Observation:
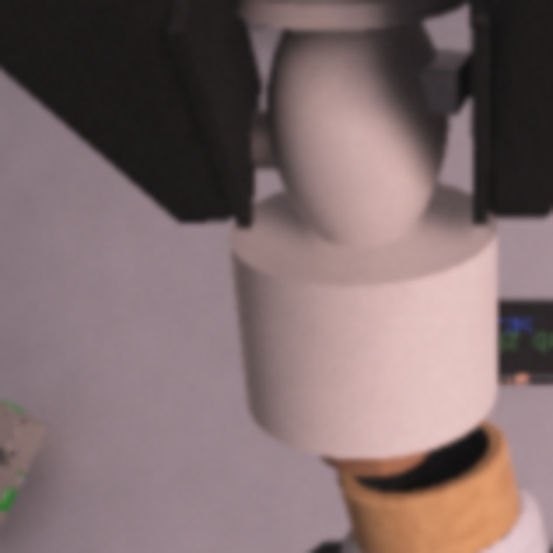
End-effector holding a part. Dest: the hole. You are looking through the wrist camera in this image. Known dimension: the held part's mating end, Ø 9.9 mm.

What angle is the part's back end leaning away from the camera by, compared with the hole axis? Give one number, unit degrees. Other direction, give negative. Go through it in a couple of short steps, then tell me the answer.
If it were straight, the part would be seen about 62° from end-on
It's seen about 56° from end-on
Its back end leans 62 - 56 = 6° closer to the camera, so its tip points farther from the camera
So: -6
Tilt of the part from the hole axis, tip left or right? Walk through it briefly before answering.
Tip at (374, 444)
30 mm back along its center line: (357, 105)
If it were straight, that would be at (278, 107)
The difference has a component of 75.4 px right
At about 13.51 px/mm, that's 75.4 / 13.51 = 5.6 mm
Its back end leans asin(5.6 / 30) = 11° that way, so its tip points left
So: left
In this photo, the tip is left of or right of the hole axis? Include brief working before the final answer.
Tip at (374, 444), hole at (420, 454)
Gap along the axis ≈ 1.2 mm
Pushed straight in, it lands at (377, 456)
Its miss has a component of 41.9 px left
Scale that way ≈ 11.9 px/mm
Offset = 41.9 / 11.9 = 3.5 mm
So: left
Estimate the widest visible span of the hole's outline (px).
131 px
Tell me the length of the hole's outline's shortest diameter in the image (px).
63 px
